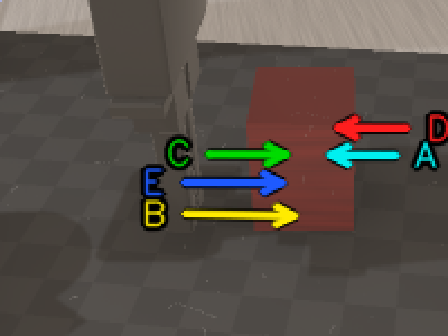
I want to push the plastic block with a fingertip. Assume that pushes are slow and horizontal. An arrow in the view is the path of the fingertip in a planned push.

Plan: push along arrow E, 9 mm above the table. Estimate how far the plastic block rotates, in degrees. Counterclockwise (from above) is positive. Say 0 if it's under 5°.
0
